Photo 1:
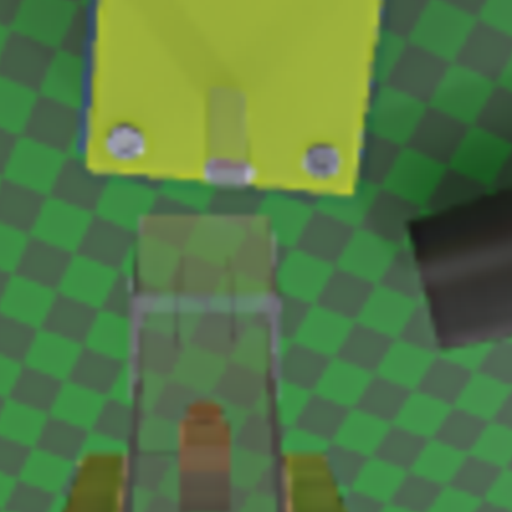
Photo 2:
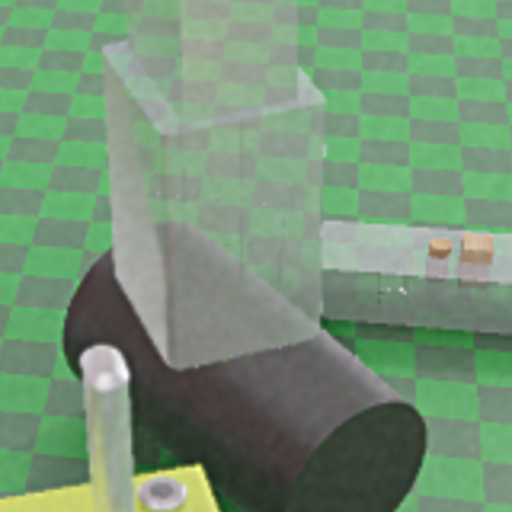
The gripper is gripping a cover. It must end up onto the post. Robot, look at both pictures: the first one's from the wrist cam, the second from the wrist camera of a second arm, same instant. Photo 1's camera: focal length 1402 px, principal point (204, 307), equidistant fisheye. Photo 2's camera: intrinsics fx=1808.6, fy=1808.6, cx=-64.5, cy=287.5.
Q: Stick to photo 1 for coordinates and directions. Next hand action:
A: Twist the cover 6 deg clockwise, as seen from its tail end. Move the cover 3 mm right and 9 mm closer to the camera. Then push it straight on.
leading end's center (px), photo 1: (204, 264)
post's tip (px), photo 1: (228, 175)
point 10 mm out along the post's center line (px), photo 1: (229, 205)
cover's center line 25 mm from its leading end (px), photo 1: (204, 361)
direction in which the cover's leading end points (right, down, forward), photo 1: [0.00, -0.44, 0.90]
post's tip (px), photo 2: (103, 359)
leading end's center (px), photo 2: (214, 303)
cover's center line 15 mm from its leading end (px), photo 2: (211, 155)
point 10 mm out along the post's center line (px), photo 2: (97, 267)
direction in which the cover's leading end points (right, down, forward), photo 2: [0.11, 0.81, 0.57]
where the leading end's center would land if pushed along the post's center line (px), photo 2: (215, 354)
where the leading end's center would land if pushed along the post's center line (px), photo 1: (204, 245)
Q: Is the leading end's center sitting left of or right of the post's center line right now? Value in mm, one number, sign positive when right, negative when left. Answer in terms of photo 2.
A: 10
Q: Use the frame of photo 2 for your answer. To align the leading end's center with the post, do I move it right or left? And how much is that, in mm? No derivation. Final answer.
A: 10 mm left
